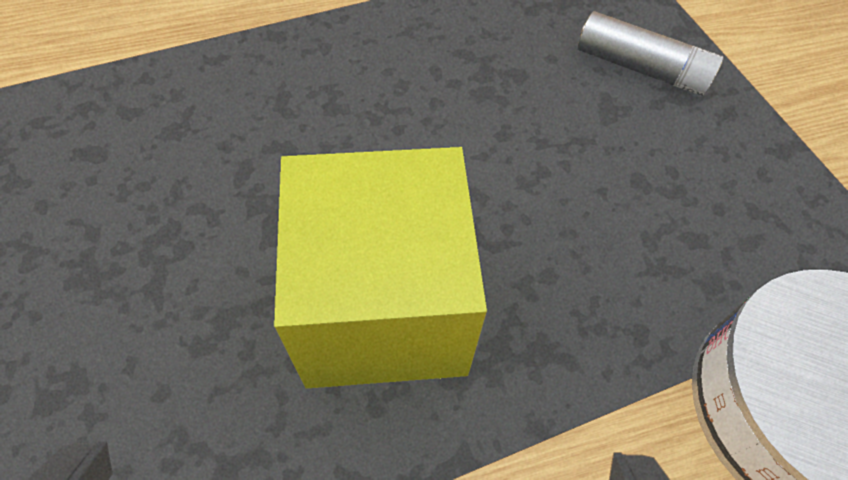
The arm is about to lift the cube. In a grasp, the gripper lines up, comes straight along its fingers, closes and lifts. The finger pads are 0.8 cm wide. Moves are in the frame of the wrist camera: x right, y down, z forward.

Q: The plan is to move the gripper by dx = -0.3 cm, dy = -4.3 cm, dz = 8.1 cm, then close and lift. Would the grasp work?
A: Yes.

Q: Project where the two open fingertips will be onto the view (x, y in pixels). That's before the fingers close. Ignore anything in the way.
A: [226, 245] and [529, 253]

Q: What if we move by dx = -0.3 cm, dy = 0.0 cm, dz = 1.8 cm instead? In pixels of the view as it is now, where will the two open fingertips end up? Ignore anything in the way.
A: [136, 429] and [573, 438]

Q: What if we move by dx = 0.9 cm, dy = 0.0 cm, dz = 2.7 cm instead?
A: [202, 418] and [613, 427]

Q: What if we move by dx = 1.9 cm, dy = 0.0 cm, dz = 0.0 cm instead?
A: [202, 456] and [699, 467]

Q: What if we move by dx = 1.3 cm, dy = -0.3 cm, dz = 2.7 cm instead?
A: [216, 406] and [627, 414]

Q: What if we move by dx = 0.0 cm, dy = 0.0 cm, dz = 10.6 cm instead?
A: [253, 357] and [525, 364]
